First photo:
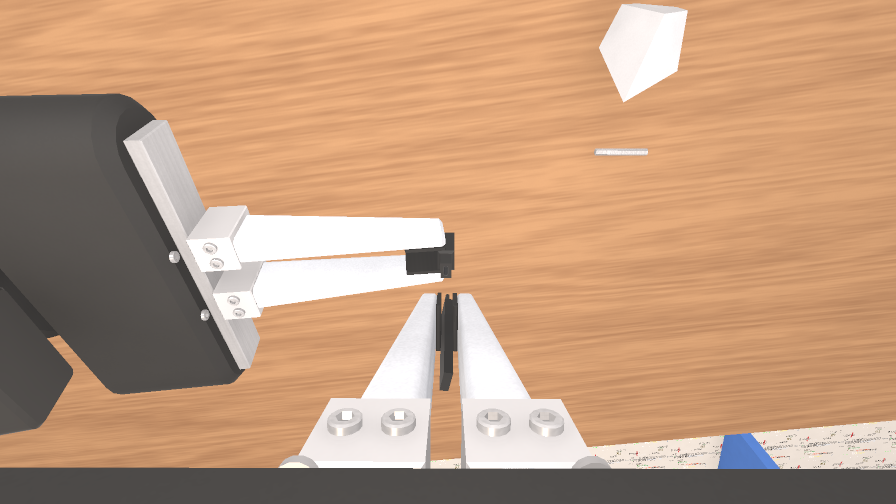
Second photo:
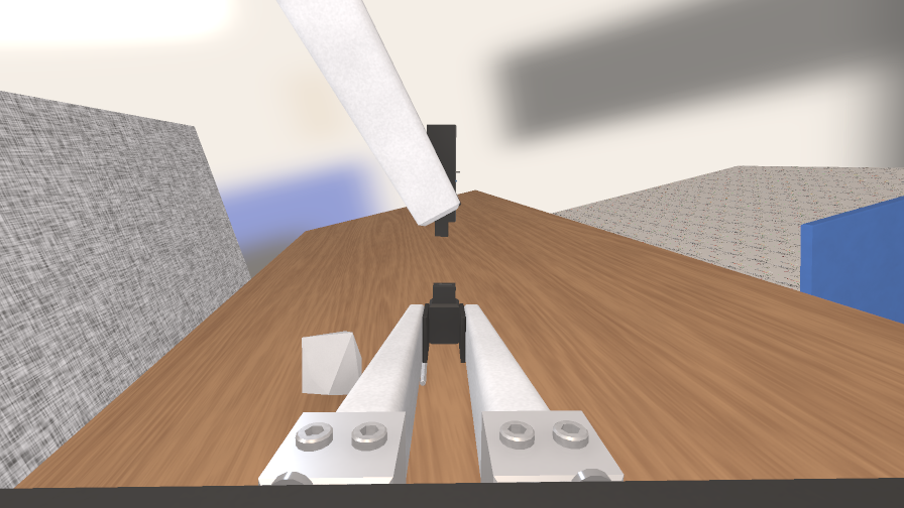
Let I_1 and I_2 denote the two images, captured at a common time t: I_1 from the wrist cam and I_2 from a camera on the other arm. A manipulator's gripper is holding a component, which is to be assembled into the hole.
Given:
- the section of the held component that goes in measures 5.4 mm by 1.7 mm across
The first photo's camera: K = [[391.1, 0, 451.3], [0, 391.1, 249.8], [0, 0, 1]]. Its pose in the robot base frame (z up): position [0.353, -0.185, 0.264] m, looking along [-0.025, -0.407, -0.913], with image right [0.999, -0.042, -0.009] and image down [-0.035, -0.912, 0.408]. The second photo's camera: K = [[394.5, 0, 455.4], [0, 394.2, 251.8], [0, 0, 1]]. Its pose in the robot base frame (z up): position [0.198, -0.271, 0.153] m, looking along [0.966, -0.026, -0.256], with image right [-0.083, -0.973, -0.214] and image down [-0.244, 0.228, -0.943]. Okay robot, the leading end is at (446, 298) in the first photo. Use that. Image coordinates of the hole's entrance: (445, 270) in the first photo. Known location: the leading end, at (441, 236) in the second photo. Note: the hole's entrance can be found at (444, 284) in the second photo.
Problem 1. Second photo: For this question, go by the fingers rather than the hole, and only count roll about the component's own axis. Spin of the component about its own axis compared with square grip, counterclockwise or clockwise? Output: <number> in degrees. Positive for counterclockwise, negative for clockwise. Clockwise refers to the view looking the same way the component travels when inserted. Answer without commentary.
-9

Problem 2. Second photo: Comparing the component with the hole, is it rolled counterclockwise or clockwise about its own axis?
Clockwise
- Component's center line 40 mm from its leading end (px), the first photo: (446, 380)
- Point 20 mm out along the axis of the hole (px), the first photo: (445, 301)
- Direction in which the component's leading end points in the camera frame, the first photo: [0.00, -0.60, 0.80]
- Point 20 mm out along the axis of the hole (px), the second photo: (444, 235)
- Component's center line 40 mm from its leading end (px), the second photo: (441, 126)
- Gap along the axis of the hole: 19.4 mm
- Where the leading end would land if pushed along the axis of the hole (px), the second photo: (441, 284)
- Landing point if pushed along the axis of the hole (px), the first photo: (447, 268)
